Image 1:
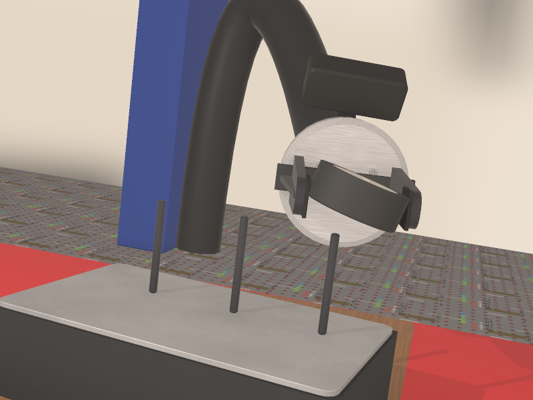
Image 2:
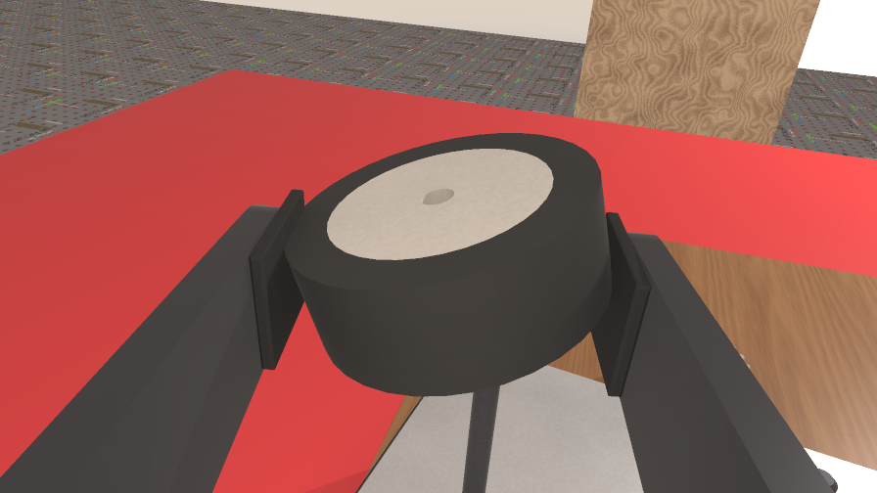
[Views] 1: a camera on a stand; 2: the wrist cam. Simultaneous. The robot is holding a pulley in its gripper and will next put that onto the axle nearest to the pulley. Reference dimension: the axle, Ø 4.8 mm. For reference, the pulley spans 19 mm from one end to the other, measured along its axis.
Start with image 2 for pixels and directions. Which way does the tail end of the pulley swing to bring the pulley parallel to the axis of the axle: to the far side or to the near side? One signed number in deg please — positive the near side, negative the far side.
-2
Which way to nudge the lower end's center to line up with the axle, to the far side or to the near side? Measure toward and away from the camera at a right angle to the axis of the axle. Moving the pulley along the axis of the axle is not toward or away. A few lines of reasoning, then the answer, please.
Image 2: lower end at (463,294), axle at (489,366)
Image 1: lower end at (350,212), axle at (335,233)
Let g be the gap along the axis, d the offset away from image 2's camera, and s the offset to the right in image 2
s ≈ -5.9 mm
In image 2 it looks 11.5 mm out along the axis: 0.77 g + 0.64 d + 0.02 s = 11.5
In image 1 it looks 11.8 mm out along the axis: 0.98 g - 0.18 d = 11.8
Solving: g = 12.6 mm, d = 3.0 mm
=> near side
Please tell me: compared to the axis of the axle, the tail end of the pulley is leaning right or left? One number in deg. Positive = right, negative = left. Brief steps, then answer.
Lower end at (463,294)
10 mm back along its center line: (450,245)
If it were straight, that would be at (467,244)
The difference has a component of 17.1 px left
At about 6.05 px/mm, that's 17.1 / 6.05 = 2.8 mm
Its tail end leans asin(2.8 / 10) = 16° that way, so its lower end points right
=> -16
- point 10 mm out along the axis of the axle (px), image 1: (338,215)
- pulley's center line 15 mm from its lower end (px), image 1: (361,186)
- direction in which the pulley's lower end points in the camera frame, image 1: [-0.40, 0.91, 0.12]
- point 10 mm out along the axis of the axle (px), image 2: (495,321)
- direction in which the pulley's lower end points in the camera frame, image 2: [0.23, 0.84, 0.49]
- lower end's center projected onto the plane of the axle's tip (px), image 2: (458,351)
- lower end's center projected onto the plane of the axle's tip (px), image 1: (346,236)
